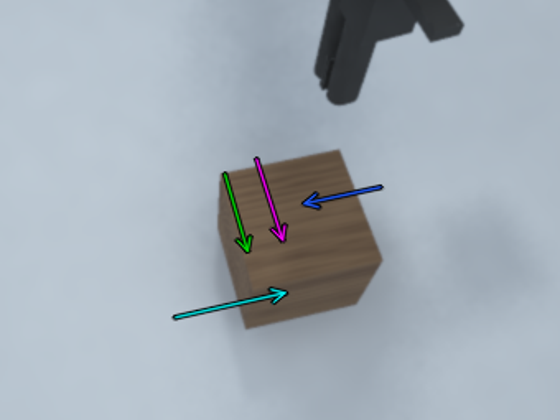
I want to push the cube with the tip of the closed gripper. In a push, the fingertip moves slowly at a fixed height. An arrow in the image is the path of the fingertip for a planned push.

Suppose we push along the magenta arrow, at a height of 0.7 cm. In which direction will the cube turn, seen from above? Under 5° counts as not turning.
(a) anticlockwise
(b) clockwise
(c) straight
c
